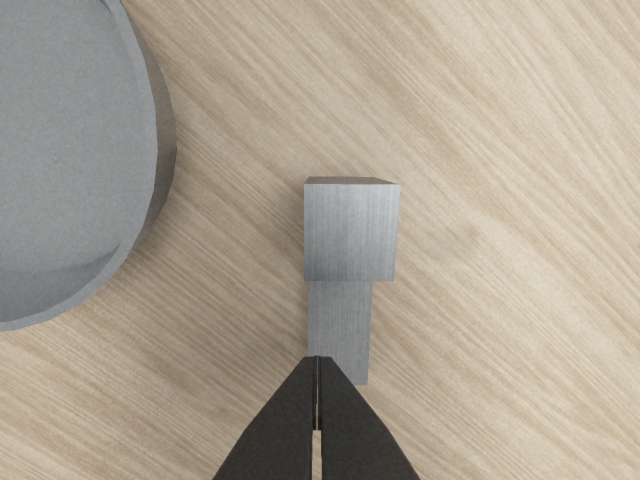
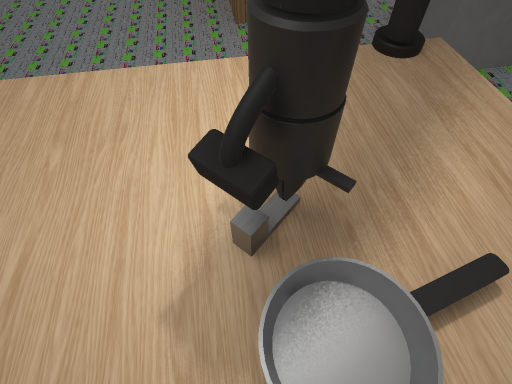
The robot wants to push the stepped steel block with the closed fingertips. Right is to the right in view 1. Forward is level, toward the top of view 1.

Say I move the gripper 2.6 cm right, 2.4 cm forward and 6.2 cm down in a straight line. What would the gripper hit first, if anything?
The stepped steel block
